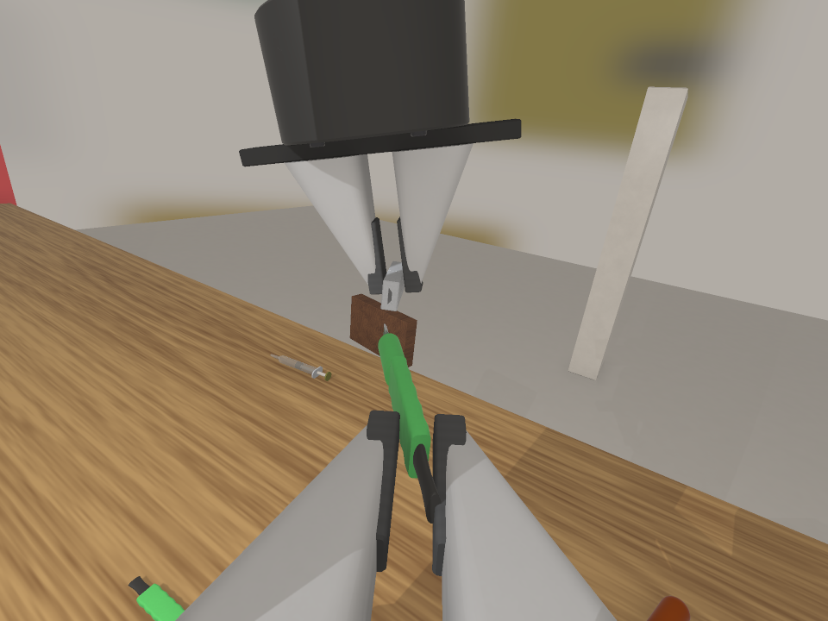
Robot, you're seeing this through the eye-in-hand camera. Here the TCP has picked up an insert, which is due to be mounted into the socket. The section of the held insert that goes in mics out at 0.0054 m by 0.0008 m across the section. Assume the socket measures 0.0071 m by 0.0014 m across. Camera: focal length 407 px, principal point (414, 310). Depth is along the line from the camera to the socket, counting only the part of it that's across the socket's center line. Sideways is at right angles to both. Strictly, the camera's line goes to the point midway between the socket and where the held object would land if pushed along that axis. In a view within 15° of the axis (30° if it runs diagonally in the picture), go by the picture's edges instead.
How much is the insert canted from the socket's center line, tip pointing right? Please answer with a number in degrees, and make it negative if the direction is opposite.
-15
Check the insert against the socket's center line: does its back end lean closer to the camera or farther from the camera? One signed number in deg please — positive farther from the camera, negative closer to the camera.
-8
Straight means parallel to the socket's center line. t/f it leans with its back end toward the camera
true
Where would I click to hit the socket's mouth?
(389, 296)
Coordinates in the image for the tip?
(384, 329)
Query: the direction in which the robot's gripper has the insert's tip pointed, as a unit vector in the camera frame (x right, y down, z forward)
[-0.18, -0.39, 0.90]
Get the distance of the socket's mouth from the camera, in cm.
15.9 cm
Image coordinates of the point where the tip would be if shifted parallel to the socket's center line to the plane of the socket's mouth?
(396, 297)
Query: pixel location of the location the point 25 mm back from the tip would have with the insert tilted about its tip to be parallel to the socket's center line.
(369, 372)
